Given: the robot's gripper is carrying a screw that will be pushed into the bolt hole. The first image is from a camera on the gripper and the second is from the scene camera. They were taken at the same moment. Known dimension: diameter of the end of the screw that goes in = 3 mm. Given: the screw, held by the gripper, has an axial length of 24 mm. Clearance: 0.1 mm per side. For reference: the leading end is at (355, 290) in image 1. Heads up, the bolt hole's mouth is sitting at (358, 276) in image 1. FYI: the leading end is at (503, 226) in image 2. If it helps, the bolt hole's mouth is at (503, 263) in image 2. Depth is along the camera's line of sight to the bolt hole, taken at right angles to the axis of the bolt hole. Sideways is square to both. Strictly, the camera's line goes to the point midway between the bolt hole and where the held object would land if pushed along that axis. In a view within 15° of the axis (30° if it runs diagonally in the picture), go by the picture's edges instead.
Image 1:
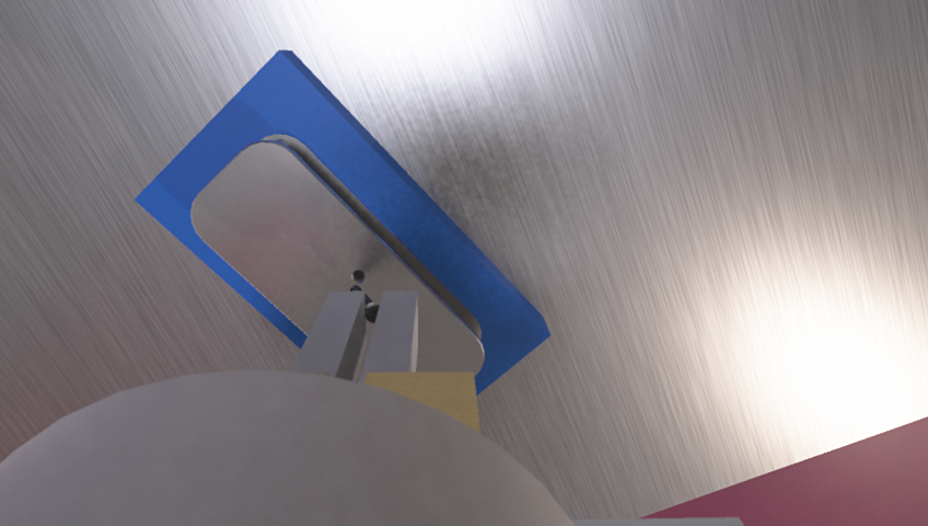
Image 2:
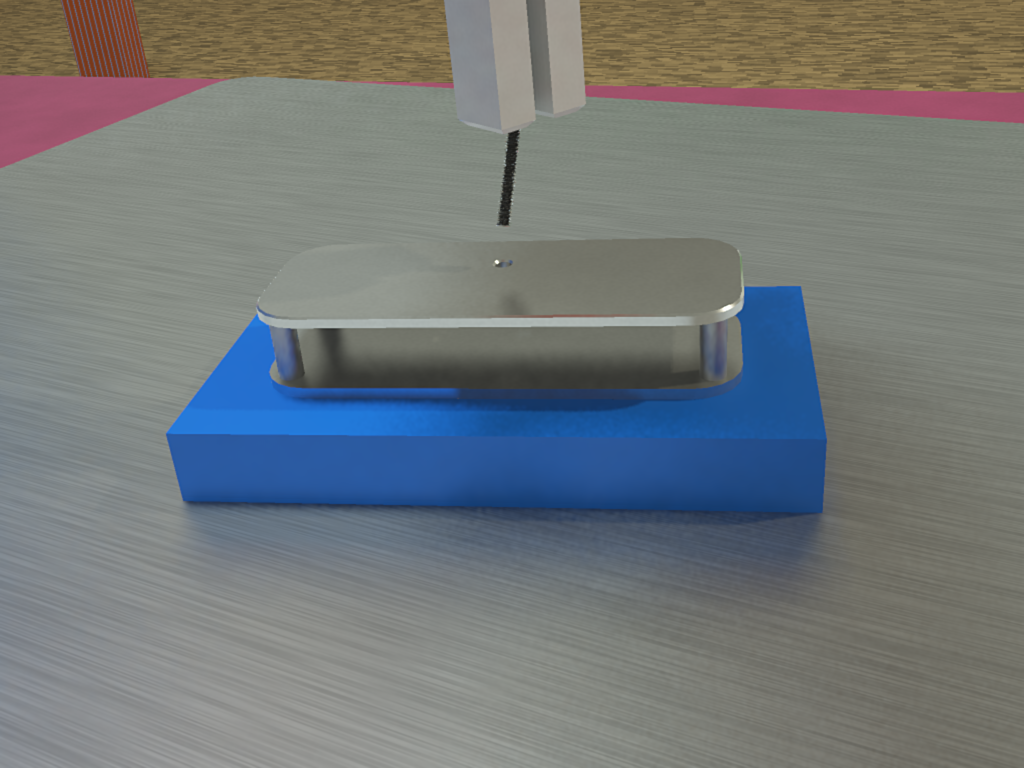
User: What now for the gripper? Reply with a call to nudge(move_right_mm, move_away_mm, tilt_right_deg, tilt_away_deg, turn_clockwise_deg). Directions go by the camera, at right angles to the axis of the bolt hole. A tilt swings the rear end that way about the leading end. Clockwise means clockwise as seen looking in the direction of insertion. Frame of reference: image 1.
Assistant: nudge(-0.4, -0.9, -16, 13, 0)
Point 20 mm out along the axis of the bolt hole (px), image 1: (348, 303)
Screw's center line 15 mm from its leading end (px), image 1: (367, 304)
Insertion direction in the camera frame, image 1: [-0.03, -0.31, 0.95]
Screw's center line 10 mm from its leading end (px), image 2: (509, 174)
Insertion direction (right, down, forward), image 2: [0.08, 0.87, 0.48]
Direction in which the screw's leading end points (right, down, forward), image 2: [-0.12, 0.97, 0.20]
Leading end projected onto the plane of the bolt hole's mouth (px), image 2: (506, 264)
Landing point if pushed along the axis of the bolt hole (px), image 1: (358, 279)
